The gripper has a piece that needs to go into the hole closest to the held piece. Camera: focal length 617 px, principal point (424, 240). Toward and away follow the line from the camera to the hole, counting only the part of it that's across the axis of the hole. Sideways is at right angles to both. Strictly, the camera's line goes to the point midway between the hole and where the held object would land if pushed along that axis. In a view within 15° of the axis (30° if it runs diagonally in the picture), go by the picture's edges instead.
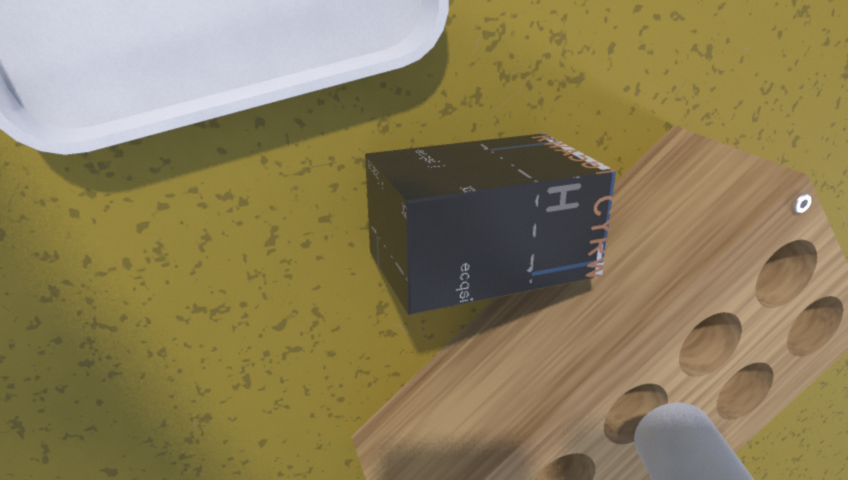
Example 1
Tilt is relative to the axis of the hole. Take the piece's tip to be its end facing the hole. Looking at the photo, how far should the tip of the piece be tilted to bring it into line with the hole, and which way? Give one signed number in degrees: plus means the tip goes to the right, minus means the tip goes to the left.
-10°
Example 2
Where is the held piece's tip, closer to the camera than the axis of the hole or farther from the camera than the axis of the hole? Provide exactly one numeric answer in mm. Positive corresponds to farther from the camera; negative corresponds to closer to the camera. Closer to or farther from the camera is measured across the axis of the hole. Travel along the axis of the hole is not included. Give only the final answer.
-3.6
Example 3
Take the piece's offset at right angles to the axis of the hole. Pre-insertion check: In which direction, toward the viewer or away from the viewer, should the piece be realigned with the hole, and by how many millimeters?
Away from the viewer, 3.6 mm
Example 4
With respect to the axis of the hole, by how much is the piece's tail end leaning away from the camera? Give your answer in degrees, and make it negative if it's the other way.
-19
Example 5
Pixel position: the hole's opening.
(636, 414)
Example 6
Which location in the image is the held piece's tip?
(671, 434)
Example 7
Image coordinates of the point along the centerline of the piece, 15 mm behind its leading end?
(694, 470)
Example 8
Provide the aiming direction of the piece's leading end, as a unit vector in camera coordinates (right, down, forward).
[0.01, -0.31, 0.95]
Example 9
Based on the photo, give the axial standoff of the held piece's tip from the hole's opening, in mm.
14.3 mm
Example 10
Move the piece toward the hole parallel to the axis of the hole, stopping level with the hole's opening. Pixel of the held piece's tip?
(639, 401)
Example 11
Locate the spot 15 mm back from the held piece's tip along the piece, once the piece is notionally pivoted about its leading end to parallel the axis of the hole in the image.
(711, 473)
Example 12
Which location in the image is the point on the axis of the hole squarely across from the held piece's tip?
(668, 447)
